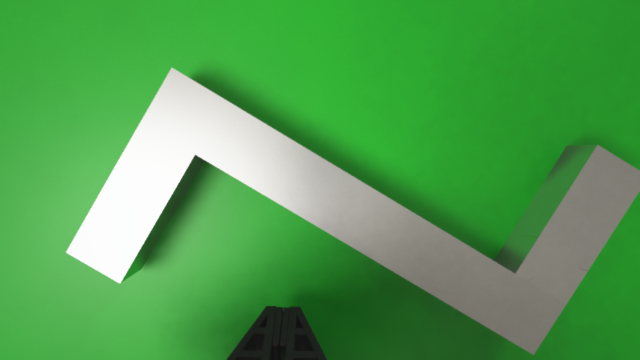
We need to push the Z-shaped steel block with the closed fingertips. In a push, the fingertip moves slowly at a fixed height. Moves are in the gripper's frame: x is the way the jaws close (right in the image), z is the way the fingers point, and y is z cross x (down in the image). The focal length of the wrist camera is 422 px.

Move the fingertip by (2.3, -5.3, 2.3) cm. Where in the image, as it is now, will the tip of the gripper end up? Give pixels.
(361, 132)

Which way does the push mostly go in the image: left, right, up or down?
up

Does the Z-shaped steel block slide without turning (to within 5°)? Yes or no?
No
